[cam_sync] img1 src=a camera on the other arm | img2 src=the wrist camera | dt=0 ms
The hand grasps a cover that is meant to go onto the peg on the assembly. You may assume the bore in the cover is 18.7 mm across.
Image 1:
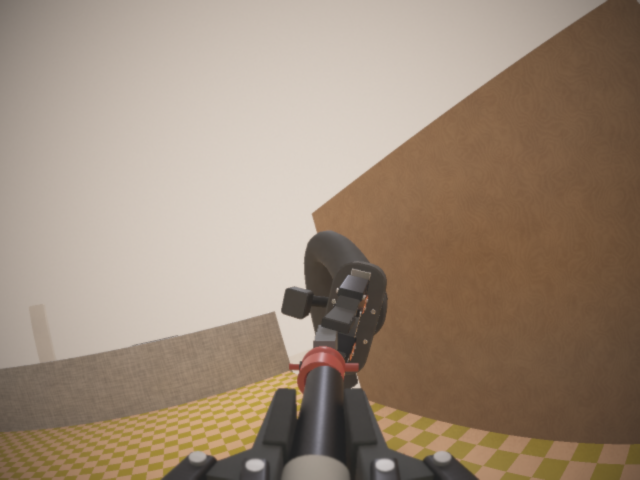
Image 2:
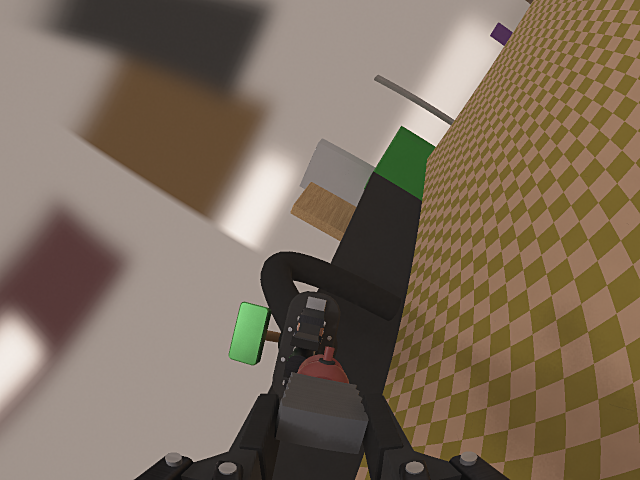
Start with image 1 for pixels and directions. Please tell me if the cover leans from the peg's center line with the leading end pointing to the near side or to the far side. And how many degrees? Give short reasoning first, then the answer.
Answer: Leading end at (320, 382)
50 mm back along its center line: (326, 352)
If it were straight, that would be at (323, 351)
The difference has a component of 0.5 px to the far side
At about 1.25 px/mm, that's 0.5 / 1.25 = 0.4 mm
Its back end leans asin(0.4 / 50) = 0° that way
So: 0°
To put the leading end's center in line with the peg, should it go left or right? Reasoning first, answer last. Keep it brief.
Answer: Leading end at (320, 382), peg at (324, 381)
Gap along the axis ≈ 27.1 mm
Pushed straight on, it lands at (317, 407)
Its miss has a component of 5.0 px left
Scale that way ≈ 2.1 px/mm
Offset = 5.0 / 2.1 = 2.4 mm
So: Right
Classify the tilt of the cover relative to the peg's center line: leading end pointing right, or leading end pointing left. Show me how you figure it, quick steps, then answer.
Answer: Leading end at (320, 382)
50 mm back along its center line: (326, 352)
If it were straight, that would be at (323, 351)
The difference has a component of 2.7 px right
At about 1.37 px/mm, that's 2.7 / 1.37 = 2.0 mm
Its back end leans asin(2.0 / 50) = 2° that way, so its leading end points left
So: Left
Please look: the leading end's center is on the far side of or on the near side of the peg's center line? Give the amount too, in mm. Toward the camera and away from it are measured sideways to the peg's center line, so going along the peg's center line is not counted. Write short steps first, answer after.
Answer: Image 1: leading end at (320, 382), peg at (324, 381)
Image 2: leading end at (320, 376), peg at (297, 367)
Let g be the gap along the axis, d the offset away from image 1's camera, and s the offset to the right in image 1
s ≈ -2.4 mm
In image 1 it looks -0.6 mm out along the axis: 0.46 g - 0.89 d - 0.02 s = -0.6
In image 2 it looks 14.0 mm across the axis (right is positive): 0.98 d + 0.22 s = 14.0
Solving: g = 27.3 mm, d = 14.8 mm
So: Far side, 14.8 mm
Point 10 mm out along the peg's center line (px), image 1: (325, 373)
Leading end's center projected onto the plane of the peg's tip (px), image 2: (320, 367)
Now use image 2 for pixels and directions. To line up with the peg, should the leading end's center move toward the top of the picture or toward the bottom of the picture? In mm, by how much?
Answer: Down, 0.4 mm
